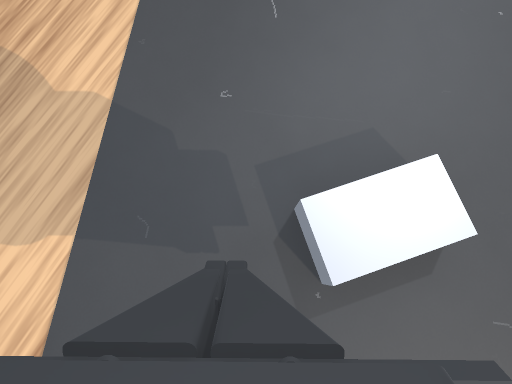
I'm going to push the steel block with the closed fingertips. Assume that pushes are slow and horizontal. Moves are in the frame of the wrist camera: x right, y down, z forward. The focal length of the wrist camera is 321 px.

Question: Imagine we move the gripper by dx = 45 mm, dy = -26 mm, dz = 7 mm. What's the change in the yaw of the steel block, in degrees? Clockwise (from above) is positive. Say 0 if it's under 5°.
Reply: 13
